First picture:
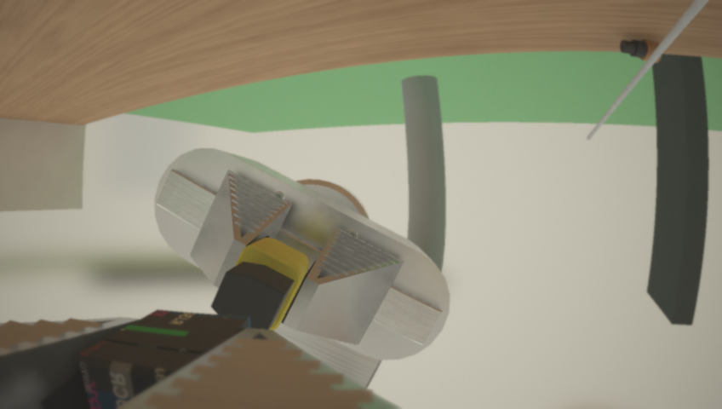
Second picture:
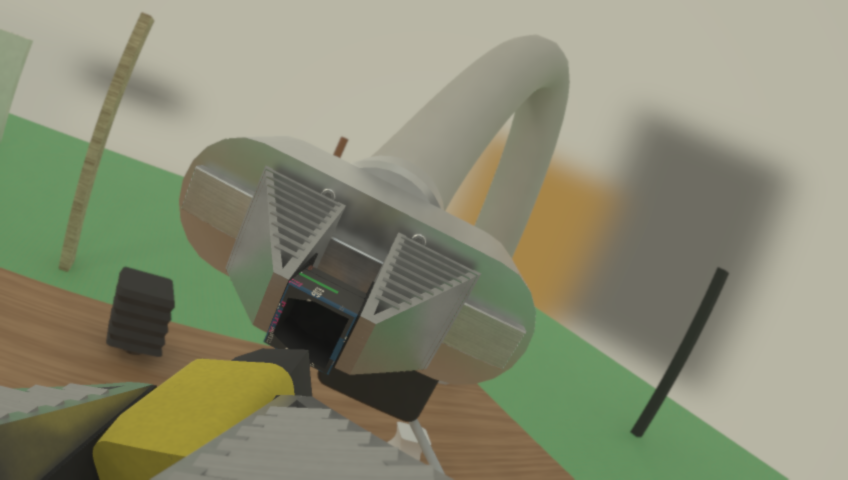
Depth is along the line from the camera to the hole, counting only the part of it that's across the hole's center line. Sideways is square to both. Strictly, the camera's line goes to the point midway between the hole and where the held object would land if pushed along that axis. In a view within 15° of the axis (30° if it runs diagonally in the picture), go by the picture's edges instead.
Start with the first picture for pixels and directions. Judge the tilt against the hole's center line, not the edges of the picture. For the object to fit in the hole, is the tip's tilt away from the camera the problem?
No
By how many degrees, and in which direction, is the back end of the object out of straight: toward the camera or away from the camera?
2°, away from the camera
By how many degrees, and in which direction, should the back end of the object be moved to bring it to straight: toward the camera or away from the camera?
2°, toward the camera
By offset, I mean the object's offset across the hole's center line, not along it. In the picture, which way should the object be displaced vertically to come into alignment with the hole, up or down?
Down
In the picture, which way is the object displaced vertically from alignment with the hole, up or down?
Up
